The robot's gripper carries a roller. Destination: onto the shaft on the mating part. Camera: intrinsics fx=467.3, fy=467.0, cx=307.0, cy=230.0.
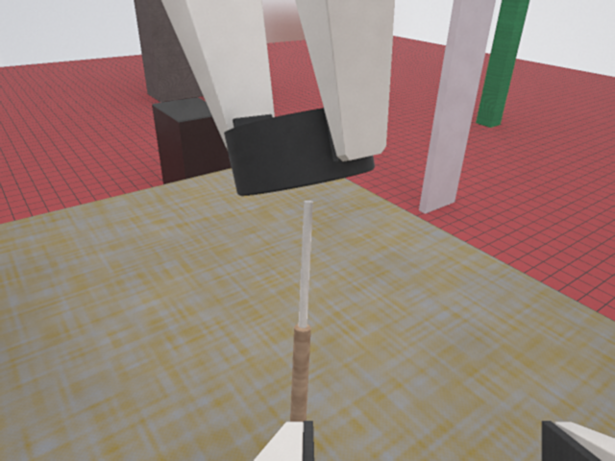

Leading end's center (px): [306, 182]
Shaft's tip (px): [308, 201]
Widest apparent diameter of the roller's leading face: 140 px
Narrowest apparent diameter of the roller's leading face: 7 px
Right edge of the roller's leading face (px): [374, 168]
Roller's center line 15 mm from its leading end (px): [298, 139]
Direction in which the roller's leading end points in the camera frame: [0.19, 0.97, 0.15]
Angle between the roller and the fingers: 0.0°
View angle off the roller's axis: 87.1°
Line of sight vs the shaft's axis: 79.3°
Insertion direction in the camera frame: [-0.05, 0.97, 0.25]
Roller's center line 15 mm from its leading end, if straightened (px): [308, 139]
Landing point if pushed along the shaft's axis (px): [305, 200]
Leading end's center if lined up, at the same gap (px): [309, 182]

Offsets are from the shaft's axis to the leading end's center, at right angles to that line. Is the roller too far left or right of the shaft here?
left

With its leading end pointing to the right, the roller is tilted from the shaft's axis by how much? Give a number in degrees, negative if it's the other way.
13.7

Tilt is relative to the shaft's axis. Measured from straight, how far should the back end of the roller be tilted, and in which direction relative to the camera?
5.3°, toward the camera

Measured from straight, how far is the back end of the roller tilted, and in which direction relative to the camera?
5.3°, away from the camera
